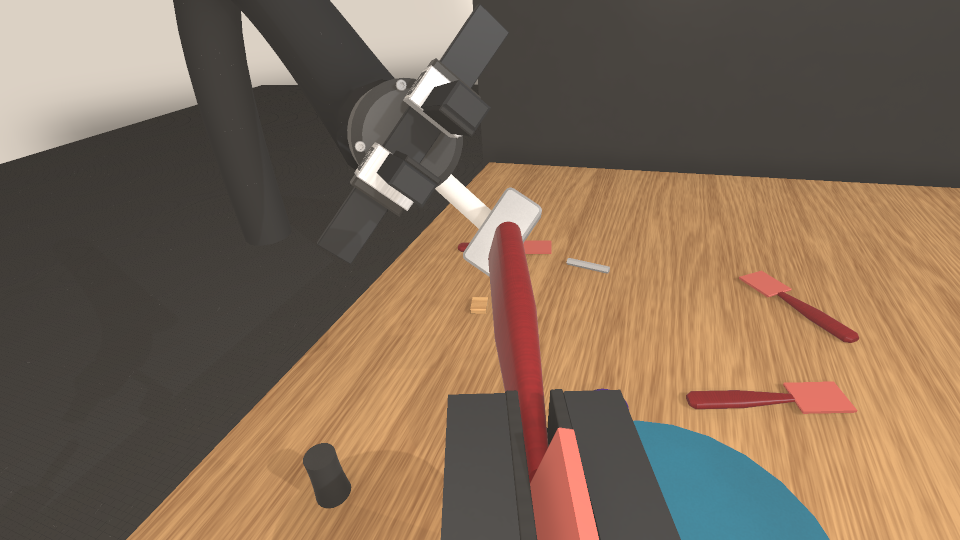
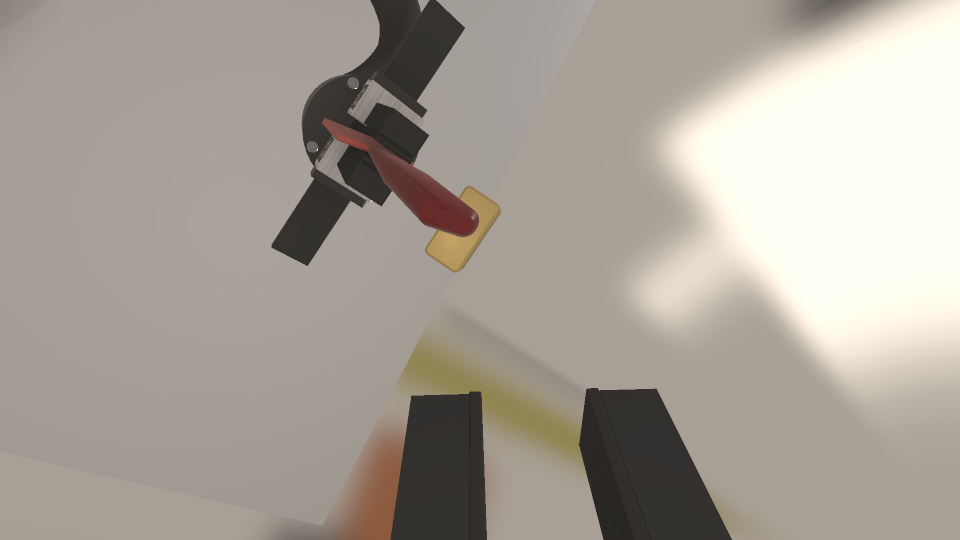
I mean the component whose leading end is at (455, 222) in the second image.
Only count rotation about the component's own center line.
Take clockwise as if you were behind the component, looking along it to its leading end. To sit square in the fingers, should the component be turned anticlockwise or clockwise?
Anticlockwise

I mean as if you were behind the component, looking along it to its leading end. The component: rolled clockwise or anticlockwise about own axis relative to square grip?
Clockwise
